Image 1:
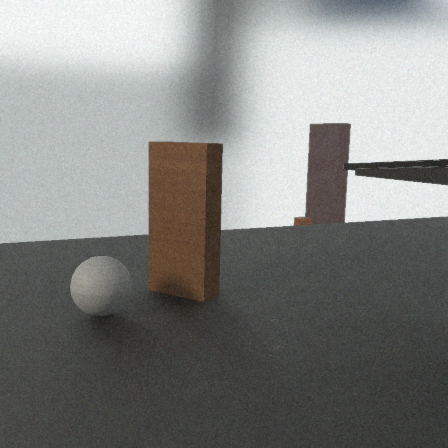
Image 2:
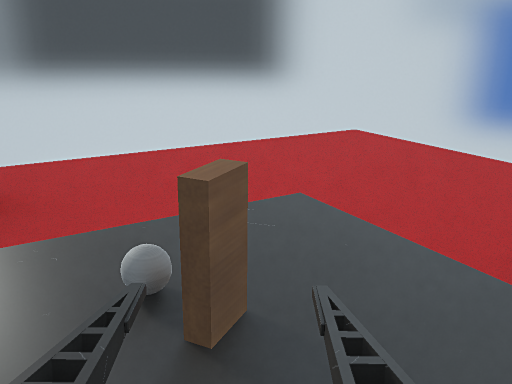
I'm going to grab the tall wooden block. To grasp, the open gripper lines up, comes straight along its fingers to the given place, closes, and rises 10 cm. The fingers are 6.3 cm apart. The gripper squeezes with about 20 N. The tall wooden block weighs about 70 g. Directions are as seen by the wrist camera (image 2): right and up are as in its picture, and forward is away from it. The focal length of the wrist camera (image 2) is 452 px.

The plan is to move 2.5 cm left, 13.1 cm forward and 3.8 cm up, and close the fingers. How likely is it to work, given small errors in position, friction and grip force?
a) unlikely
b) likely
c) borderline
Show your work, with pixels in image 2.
Open fingertips: (157, 190) and (251, 191)
Their height above the table: 9.1 cm
Way in: clear.
The fingers overlap it by 4.5 cm from their tips.
Width at the pads: 3.4 cm
Once gripped, the pads press on it about 10° from head-on.
Weight: about 70 g
Center of mass: (216, 250)
The pads can hold that.
Answer: b

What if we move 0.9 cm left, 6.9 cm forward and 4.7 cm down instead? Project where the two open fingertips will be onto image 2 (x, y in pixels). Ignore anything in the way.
(160, 349) and (278, 350)

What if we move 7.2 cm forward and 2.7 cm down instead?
(178, 310) and (295, 312)

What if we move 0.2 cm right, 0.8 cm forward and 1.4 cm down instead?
(155, 320) and (313, 322)

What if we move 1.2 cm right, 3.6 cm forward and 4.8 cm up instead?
(191, 167) and (328, 169)
